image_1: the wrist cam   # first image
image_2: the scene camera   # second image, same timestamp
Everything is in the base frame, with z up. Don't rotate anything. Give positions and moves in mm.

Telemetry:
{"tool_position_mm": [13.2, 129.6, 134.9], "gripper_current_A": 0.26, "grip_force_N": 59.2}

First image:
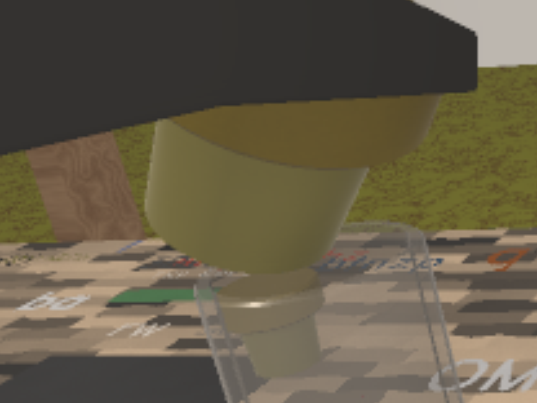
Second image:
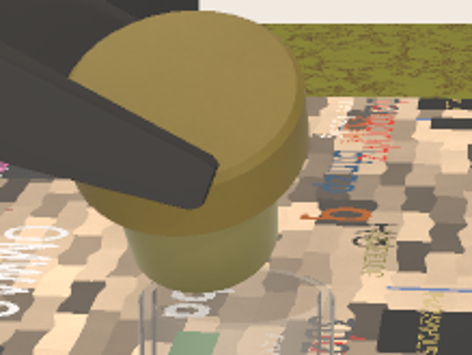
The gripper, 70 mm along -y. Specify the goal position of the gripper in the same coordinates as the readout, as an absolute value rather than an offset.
[13.2, 59.6, 134.9]
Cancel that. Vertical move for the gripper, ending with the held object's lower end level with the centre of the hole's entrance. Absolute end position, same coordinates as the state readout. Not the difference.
[13.2, 129.6, 127.3]
